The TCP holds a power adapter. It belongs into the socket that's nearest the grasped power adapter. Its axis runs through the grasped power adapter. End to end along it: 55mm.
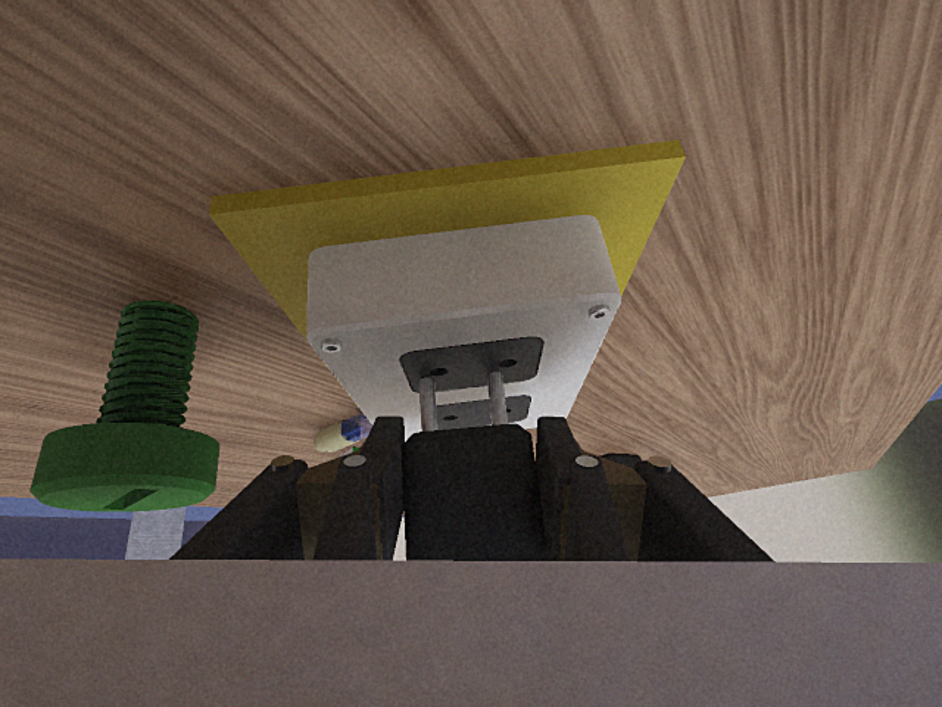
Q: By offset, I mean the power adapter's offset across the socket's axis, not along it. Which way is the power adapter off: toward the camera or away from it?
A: Away from the camera, 3.2 mm.
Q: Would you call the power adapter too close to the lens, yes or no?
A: No
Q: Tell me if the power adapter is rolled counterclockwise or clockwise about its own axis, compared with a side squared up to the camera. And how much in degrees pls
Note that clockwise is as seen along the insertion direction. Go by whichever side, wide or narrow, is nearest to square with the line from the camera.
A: 1° clockwise
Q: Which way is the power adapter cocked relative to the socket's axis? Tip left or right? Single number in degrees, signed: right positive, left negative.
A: 2
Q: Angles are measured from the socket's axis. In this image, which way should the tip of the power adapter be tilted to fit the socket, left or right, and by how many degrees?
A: Left, 2 degrees
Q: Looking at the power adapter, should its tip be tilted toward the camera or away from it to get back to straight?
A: away
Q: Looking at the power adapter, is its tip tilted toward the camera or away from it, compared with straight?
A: toward
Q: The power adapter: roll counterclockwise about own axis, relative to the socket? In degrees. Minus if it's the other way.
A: -2
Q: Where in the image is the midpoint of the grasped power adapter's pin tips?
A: (460, 375)
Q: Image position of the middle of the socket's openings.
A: (473, 367)
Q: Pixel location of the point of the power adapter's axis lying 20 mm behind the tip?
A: (466, 447)
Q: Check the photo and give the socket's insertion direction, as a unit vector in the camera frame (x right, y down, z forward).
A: [-0.11, -0.90, 0.43]
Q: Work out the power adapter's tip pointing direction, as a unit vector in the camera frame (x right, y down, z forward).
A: [-0.09, -0.93, 0.36]
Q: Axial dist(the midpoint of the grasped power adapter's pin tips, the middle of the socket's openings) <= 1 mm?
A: Yes
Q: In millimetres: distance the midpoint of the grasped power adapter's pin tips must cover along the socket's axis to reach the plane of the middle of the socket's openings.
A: 0.5 mm
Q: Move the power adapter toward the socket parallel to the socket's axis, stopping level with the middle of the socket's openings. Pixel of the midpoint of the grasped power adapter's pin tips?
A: (460, 374)
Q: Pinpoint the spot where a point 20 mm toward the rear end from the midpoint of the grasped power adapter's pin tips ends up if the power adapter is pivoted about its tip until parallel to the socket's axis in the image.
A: (468, 445)
